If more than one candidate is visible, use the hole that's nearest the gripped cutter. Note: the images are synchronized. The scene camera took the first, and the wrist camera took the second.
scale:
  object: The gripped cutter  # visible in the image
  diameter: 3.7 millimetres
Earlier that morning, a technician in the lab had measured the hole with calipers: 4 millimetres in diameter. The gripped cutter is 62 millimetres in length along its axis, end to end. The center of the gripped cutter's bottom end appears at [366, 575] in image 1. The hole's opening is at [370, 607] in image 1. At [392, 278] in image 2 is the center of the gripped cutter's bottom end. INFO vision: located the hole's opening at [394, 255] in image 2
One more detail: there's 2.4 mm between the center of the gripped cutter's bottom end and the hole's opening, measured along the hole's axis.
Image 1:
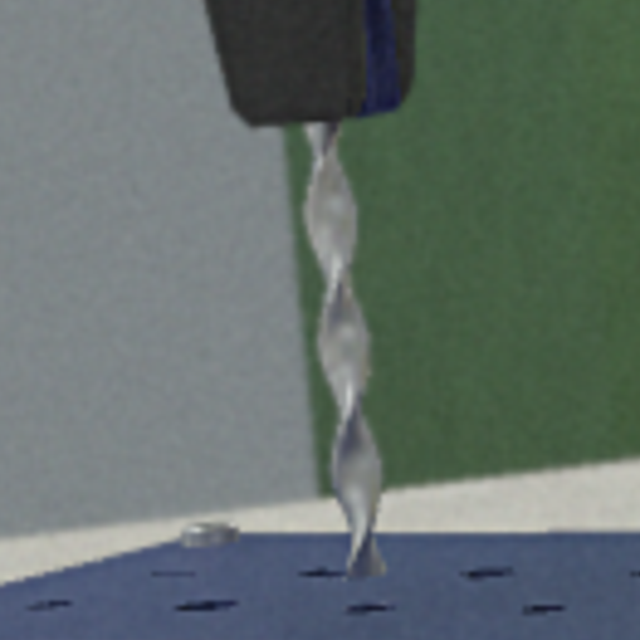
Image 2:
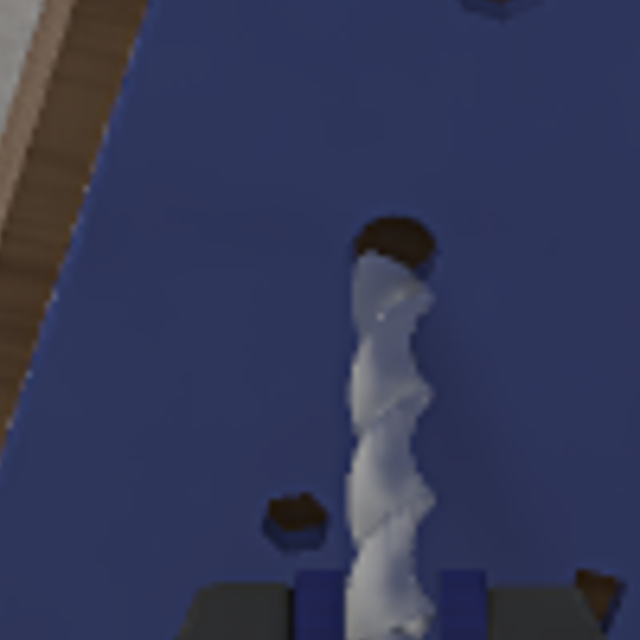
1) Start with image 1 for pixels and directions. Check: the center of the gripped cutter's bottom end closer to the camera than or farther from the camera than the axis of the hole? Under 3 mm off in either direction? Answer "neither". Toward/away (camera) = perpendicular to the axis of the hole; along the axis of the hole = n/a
neither
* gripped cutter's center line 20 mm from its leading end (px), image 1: [339, 302]
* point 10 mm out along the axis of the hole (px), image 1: [356, 471]
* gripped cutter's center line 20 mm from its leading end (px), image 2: [391, 492]
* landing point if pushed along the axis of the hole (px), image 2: [392, 255]
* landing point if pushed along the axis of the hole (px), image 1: [369, 607]
